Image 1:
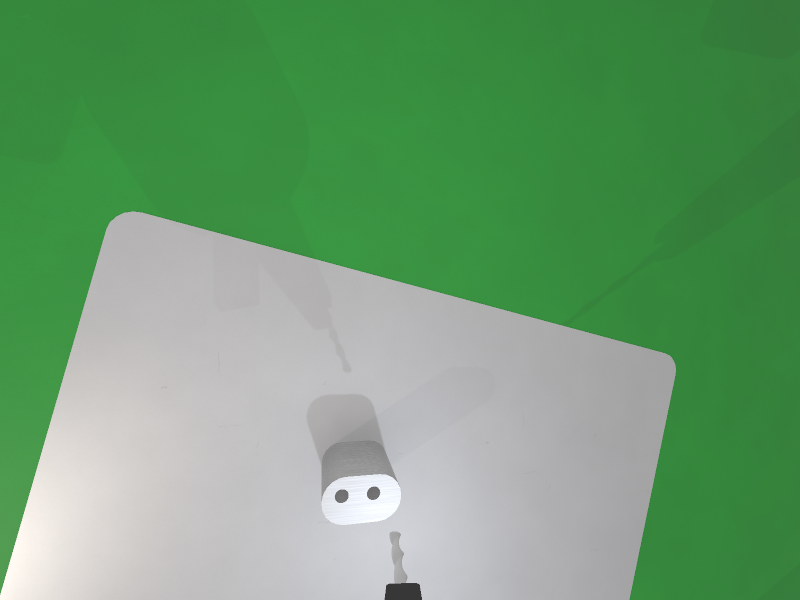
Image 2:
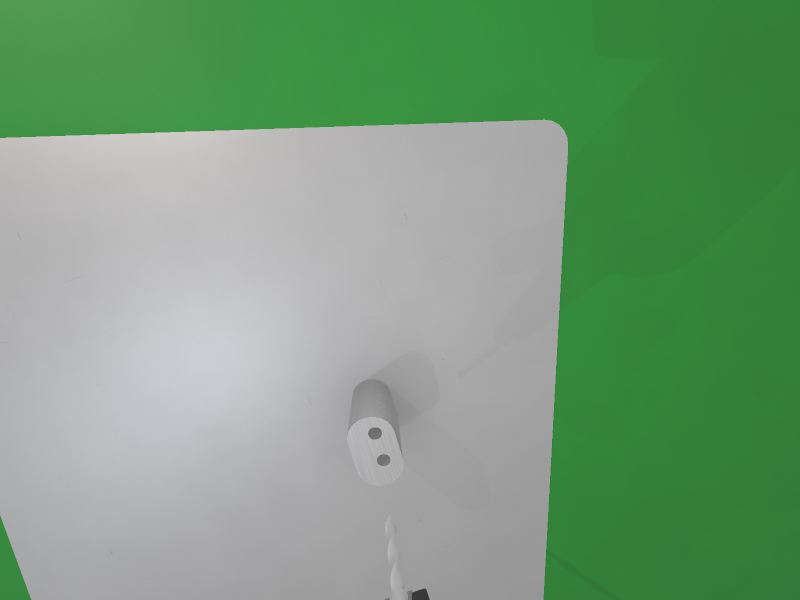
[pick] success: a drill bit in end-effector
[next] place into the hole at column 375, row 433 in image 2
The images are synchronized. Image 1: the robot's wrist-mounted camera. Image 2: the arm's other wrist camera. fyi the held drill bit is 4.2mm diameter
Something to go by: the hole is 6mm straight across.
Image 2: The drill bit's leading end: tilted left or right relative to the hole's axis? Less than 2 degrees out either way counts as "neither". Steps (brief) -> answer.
Leading end at (389, 520)
20 mm back along its center line: (395, 567)
If it were straight, that would be at (392, 575)
The difference has a component of 3.1 px right
At about 3.29 px/mm, that's 3.1 / 3.29 = 0.9 mm
Its back end leans asin(0.9 / 20) = 3° that way, so its leading end points left
Answer: Left
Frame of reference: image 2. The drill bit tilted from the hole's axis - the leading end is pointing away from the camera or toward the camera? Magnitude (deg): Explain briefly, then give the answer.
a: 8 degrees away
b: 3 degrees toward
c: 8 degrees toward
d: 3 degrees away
If it were straight, the drill bit would be seen about 45° from end-on
It's seen about 37° from end-on
Its back end leans 45 - 37 = 8° toward the camera, so its leading end points away from the camera
Answer: a
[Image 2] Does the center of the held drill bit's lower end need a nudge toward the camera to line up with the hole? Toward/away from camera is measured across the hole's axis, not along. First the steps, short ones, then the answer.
Image 2: leading end at (389, 520), hole at (375, 433)
Image 1: leading end at (395, 534), hole at (341, 496)
Let g be the gap along the axis, d the offset away from image 2's camera, and s the offset to the right in image 2
s ≈ 4.8 mm
In image 2 it looks 29.5 mm out along the axis: 0.56 g + 0.83 d - 0.02 s = 29.5
In image 1 it looks 17.5 mm across the axis (right is positive): 0.93 d + 0.36 s = 17.5
Solving: g = 27.7 mm, d = 17.0 mm
Answer: Yes
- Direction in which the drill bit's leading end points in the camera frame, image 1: [-0.09, 0.08, 0.99]
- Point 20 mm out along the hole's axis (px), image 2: (375, 465)
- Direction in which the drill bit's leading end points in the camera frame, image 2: [-0.12, -0.07, 0.99]
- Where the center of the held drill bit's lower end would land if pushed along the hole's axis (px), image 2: (387, 466)
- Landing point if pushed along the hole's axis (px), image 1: (382, 491)
